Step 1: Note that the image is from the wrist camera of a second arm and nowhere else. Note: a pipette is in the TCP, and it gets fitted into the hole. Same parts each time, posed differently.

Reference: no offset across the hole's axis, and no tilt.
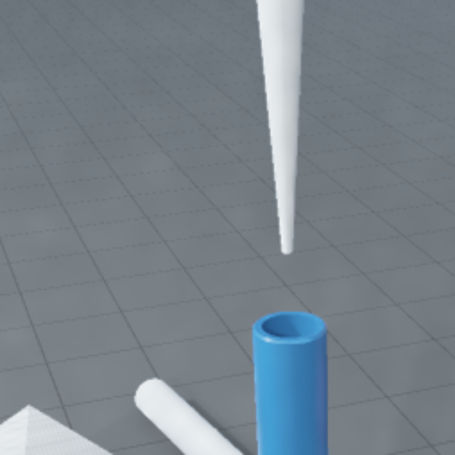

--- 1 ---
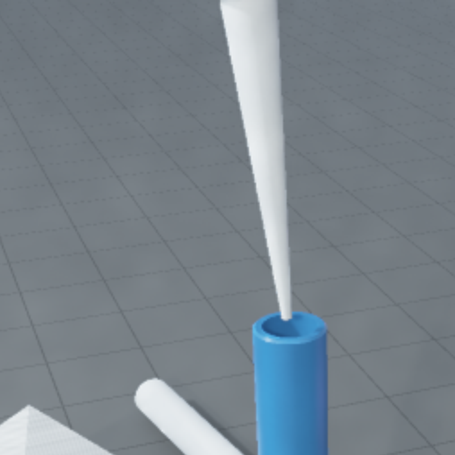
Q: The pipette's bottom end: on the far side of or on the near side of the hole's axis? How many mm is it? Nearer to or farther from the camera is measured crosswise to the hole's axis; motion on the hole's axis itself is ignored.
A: 2.6 mm to the near side
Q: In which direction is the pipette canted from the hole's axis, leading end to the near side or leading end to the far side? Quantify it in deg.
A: 2 deg to the near side
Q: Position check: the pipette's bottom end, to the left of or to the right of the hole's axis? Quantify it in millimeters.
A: 0.4 mm left
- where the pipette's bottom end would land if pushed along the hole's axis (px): [287, 332]

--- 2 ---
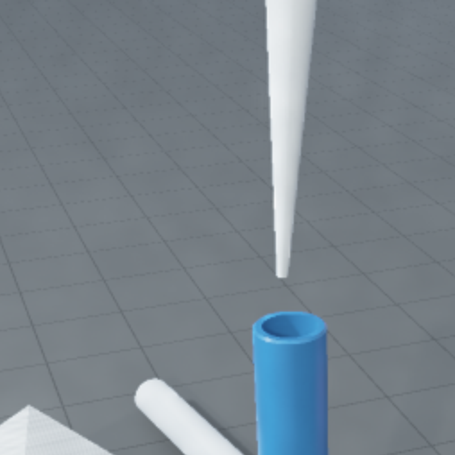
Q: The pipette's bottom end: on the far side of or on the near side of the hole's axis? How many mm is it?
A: 8.1 mm to the near side
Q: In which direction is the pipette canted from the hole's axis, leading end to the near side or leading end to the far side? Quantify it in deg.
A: 1 deg to the near side
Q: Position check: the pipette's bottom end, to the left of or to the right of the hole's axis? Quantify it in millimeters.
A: 0.9 mm left
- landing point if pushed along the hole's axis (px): [284, 348]

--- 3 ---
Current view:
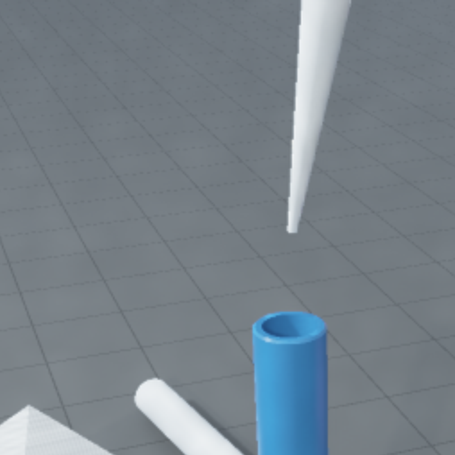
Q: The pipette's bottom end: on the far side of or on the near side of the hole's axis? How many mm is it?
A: 12.7 mm to the far side
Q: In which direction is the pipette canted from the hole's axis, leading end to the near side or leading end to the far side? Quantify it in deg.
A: 17 deg to the far side
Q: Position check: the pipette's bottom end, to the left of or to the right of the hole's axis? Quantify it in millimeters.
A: 0.8 mm right
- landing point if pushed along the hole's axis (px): [294, 293]

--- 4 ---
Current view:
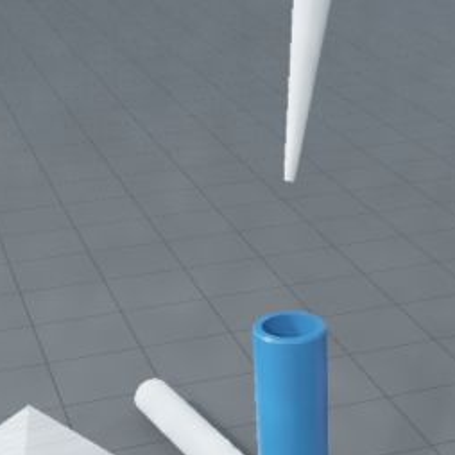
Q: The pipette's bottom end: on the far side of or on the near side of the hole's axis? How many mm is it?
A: 2.5 mm to the near side
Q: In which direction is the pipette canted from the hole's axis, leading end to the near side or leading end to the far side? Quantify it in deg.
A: 4 deg to the far side
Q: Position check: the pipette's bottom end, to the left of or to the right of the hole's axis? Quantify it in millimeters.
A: 0.6 mm right
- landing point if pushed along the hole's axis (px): [293, 332]
